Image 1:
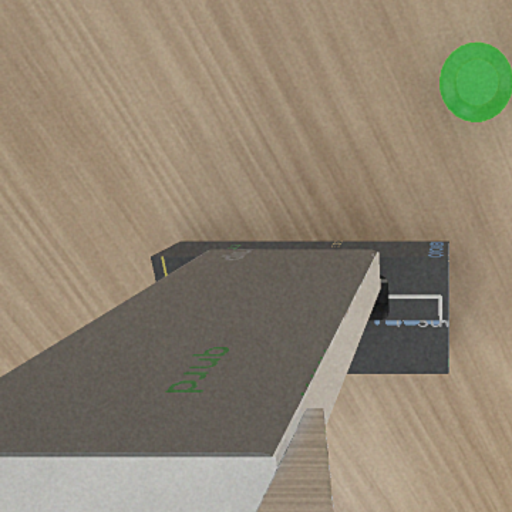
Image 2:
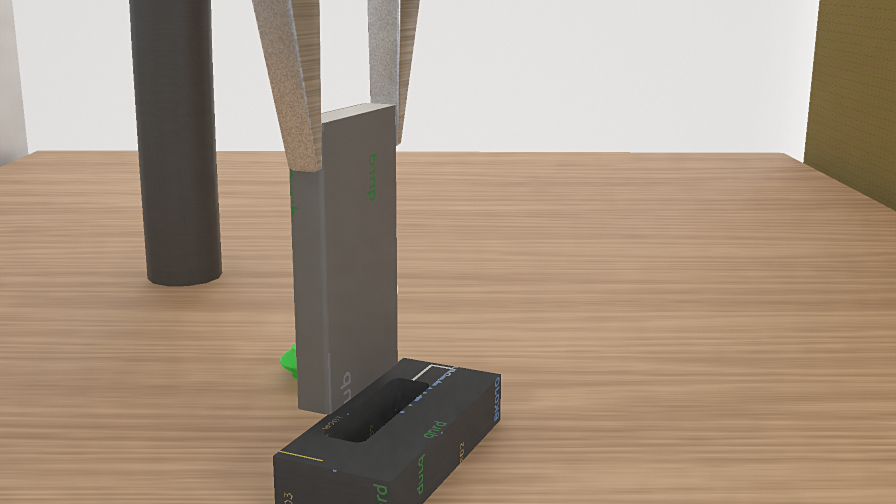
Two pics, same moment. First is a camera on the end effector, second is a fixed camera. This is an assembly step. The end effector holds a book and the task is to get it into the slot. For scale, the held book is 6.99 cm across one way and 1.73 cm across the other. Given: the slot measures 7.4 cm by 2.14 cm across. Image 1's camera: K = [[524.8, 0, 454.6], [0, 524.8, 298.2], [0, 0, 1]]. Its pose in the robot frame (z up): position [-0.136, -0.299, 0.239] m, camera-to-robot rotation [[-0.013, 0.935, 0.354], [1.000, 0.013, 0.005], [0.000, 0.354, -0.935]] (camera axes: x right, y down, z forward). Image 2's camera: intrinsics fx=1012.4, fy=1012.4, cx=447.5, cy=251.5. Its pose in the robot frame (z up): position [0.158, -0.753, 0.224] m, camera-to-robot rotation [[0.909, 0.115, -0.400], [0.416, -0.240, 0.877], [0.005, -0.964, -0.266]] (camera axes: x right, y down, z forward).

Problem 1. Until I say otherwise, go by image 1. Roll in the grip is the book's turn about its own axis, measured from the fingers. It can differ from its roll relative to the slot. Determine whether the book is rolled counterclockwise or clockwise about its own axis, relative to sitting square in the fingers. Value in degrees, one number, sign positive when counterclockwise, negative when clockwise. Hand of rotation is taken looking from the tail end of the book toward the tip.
0
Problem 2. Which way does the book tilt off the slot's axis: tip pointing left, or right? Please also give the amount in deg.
0°
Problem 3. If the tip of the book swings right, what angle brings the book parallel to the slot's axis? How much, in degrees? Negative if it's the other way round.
0
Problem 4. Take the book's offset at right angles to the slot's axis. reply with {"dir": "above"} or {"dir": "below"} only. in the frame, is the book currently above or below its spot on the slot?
{"dir": "above"}
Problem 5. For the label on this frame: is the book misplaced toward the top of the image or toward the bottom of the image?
Top
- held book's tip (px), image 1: (293, 270)
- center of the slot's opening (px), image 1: (303, 297)
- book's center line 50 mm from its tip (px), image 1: (248, 318)
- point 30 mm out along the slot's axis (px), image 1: (282, 325)
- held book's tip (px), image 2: (350, 384)
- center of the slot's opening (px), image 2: (379, 407)
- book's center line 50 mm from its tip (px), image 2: (348, 283)
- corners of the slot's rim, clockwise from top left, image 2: (319, 435), (394, 376), (432, 383), (362, 444)
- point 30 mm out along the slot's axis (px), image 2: (378, 348)
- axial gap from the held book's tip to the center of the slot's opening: 0.94 cm
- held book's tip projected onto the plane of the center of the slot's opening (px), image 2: (351, 402)
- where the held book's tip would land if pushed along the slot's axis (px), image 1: (300, 263)
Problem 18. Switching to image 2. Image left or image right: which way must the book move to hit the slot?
Image right
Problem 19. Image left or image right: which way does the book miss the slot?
Image left
